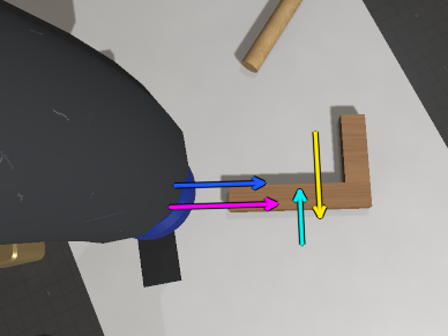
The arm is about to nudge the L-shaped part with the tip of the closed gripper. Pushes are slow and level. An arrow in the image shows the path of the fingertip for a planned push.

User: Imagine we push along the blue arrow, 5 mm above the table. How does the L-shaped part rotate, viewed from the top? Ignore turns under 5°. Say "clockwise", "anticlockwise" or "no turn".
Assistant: no turn
